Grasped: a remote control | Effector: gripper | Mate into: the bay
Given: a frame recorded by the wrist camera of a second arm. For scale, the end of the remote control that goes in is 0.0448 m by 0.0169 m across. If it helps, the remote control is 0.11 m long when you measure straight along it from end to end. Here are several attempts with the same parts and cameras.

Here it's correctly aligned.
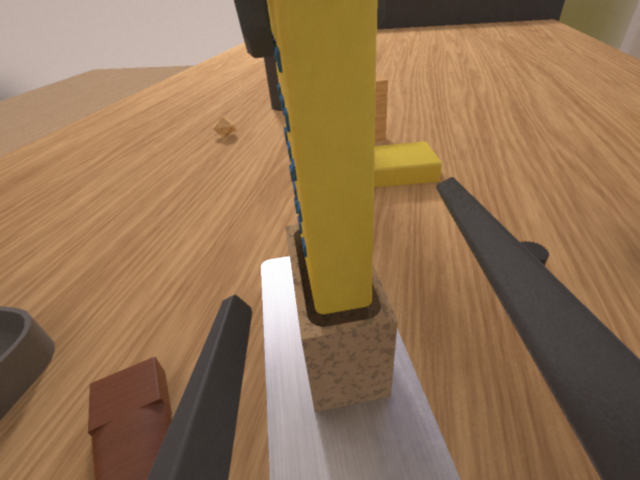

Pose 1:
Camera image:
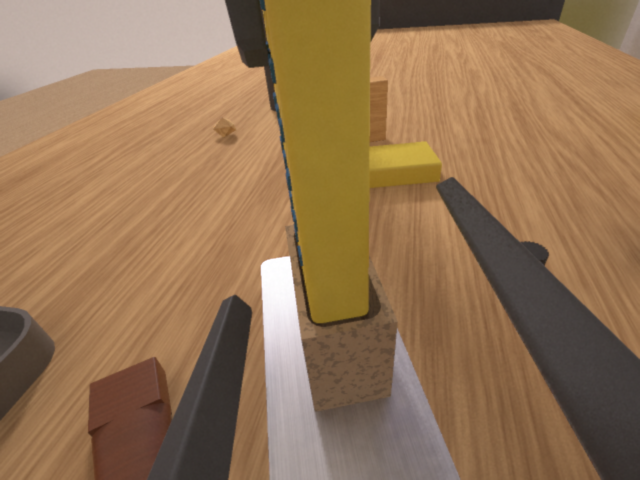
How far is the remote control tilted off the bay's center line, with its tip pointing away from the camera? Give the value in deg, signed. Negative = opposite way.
0

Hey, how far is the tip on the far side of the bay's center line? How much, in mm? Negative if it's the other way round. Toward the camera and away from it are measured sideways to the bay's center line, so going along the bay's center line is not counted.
-2

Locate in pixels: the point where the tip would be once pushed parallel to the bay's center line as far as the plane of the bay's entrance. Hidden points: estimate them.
(328, 269)

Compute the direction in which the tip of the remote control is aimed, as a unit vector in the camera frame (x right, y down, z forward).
[0.08, 0.79, 0.61]

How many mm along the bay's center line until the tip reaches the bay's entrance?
0 mm

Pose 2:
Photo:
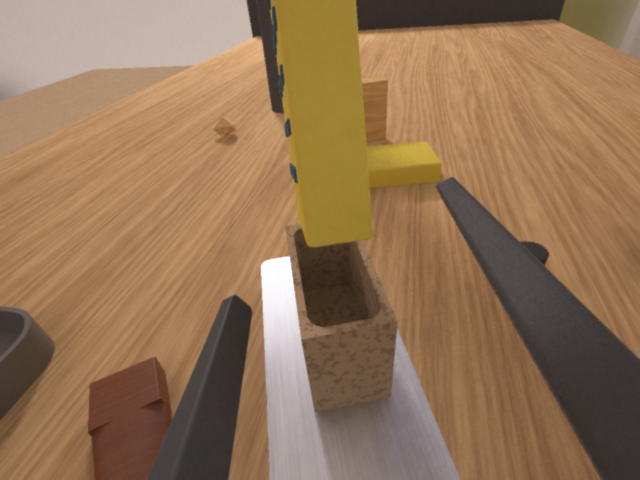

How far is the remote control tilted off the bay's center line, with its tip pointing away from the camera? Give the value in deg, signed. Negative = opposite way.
-22

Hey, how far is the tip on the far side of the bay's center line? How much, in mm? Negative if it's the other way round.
-2

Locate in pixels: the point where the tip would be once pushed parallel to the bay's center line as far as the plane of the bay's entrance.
(332, 268)

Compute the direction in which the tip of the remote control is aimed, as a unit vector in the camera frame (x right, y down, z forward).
[0.11, 0.96, 0.27]

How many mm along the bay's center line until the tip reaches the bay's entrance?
19 mm

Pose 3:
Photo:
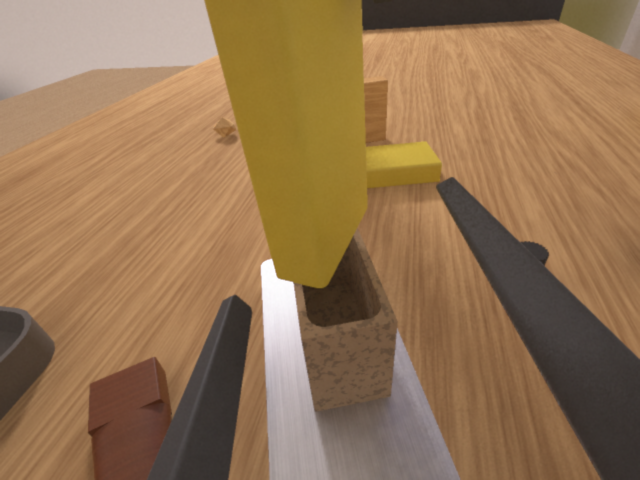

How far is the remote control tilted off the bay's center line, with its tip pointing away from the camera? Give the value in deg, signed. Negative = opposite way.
0

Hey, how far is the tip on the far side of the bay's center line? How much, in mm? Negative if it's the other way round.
4

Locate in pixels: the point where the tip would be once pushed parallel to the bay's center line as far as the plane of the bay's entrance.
(328, 258)

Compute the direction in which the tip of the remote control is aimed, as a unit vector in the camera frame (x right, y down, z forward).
[0.11, 0.78, 0.62]

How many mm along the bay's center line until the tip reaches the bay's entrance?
9 mm

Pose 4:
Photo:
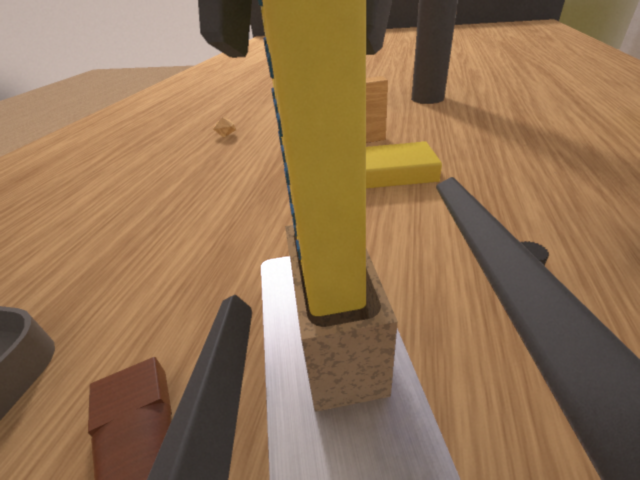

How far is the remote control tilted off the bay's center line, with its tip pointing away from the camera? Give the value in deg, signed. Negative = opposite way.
0

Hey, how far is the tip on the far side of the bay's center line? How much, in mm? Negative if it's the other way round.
0

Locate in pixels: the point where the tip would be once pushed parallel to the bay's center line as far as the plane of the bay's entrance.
(326, 265)

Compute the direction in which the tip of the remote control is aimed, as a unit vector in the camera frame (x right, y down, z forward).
[0.08, 0.78, 0.61]

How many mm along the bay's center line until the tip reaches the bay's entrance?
1 mm

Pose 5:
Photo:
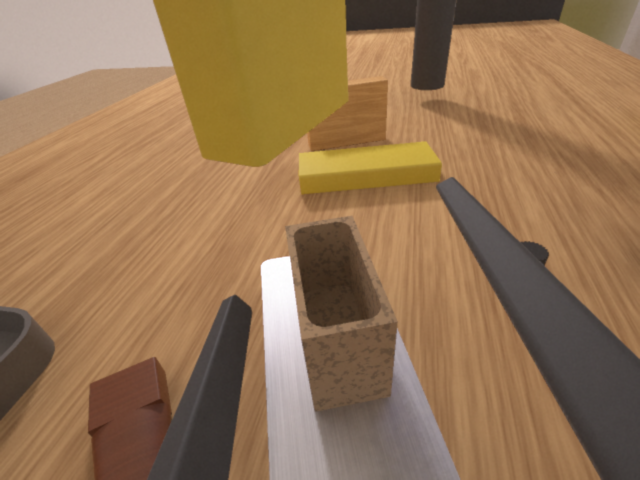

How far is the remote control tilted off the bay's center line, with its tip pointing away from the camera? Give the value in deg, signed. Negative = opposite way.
0

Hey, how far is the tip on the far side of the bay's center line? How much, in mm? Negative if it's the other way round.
-2

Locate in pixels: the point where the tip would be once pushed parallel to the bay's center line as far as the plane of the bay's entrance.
(306, 273)

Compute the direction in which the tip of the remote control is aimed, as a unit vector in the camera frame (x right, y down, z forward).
[0.09, 0.79, 0.61]

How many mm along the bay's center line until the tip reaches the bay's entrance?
51 mm

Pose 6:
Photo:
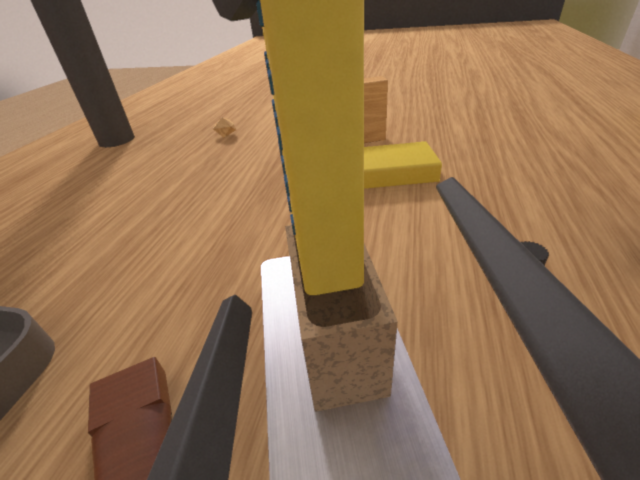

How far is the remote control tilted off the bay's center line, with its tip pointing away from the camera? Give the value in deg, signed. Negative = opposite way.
0

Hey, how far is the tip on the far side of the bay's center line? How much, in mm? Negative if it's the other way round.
0

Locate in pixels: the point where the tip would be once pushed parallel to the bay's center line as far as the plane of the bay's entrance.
(325, 265)

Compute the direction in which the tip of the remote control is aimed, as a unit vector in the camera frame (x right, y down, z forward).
[0.08, 0.78, 0.62]

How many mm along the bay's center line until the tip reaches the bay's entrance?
10 mm

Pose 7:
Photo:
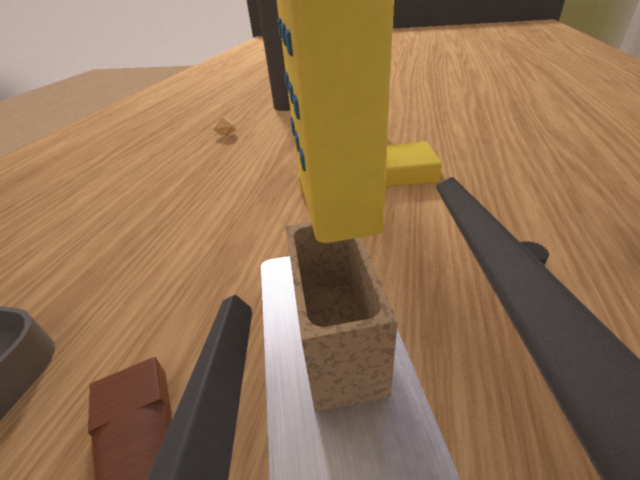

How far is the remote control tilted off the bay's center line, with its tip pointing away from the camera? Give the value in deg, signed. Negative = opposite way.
0

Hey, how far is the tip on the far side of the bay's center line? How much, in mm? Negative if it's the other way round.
-1

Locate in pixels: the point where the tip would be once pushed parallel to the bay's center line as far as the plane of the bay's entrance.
(338, 267)

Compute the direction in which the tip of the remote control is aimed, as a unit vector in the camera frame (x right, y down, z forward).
[0.08, 0.78, 0.62]

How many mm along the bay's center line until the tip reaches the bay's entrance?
29 mm
